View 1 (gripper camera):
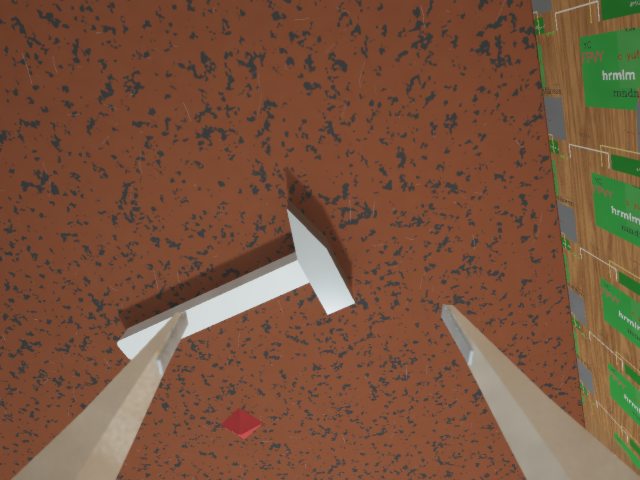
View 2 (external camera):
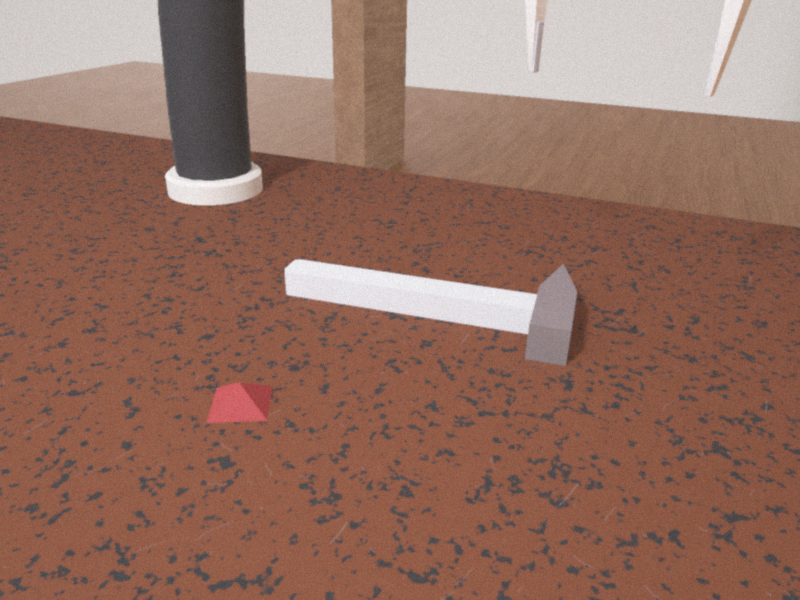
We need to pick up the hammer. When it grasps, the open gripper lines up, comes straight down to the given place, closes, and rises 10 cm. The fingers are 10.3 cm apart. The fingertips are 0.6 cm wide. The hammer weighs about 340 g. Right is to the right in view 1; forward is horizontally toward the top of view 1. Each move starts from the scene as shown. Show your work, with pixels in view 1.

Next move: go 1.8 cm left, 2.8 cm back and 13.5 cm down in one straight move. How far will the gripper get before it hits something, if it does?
Path of the gripper's tip: (315, 313) to (289, 245)
Height above the table: 14.5 cm to 1.0 cm
Nothing is in the way.
Answer: All the way

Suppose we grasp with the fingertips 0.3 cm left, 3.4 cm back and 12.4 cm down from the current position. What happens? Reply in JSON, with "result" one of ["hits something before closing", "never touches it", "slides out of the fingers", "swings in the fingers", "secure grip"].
Open fingertips: (239, 260) and (378, 256)
Their height above the table: 2.1 cm
Way in: clear.
The fingers overlap it by 0.3 cm from their tips.
Width at the pads: 2.7 cm
Once gripped, the pads press on it about 10° from head-on.
Weight: about 340 g
Center of mass: (308, 269), 1.5 cm horizontally from the middle of where it's gripped
The pads can hold that.
Answer: {"result": "secure grip"}
